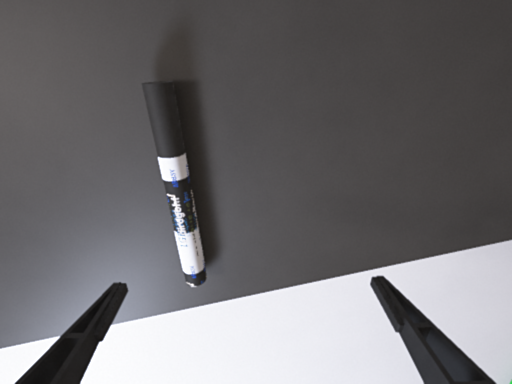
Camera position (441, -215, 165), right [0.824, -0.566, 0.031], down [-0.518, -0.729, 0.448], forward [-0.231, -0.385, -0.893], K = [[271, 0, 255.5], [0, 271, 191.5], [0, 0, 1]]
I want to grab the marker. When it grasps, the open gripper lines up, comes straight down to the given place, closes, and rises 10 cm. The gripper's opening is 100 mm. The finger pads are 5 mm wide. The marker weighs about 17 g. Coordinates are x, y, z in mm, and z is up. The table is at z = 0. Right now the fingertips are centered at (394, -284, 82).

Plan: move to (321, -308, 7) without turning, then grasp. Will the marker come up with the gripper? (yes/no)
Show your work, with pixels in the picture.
Open fingertips: (122, 271) and (255, 268)
Their height above the table: 7 mm
Way in: clear.
The fingers overlap it by 9 mm from their tips.
Width at the pads: 15 mm
Once gripped, the pads press on it head-on.
Weight: about 17 g
Center of mass: (180, 197), 63 mm horizontally from the middle of where it's gripped
The pads can hold that.
Answer: yes

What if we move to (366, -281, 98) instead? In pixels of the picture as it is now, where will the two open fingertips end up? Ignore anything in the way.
(53, 346) and (317, 338)

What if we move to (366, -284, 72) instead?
(93, 295) and (308, 289)
